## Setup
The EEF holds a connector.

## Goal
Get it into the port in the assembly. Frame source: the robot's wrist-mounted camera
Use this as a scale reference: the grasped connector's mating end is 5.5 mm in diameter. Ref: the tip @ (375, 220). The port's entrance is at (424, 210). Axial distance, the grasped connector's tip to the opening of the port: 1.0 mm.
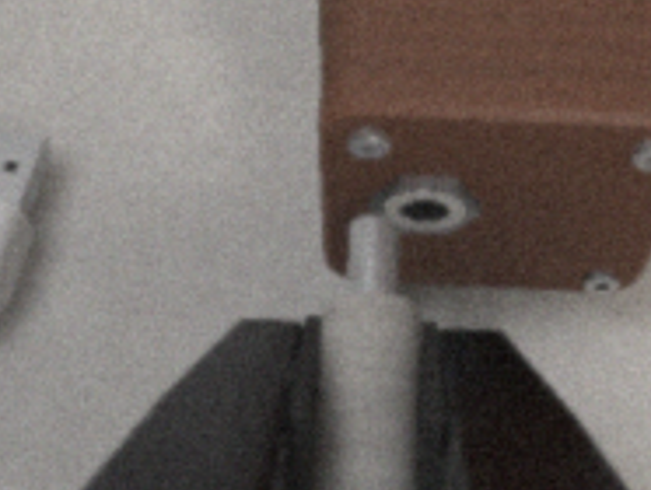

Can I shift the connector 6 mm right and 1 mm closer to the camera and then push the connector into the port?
Yes. It's already straight, so go ahead.
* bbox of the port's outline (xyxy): [399, 198, 450, 222]
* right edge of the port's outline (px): (450, 211)
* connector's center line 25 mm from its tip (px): (366, 442)
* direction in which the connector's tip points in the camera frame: [0.05, -0.81, 0.59]
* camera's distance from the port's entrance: 13.6 cm
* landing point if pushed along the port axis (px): (375, 212)
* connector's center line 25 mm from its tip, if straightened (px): (366, 442)
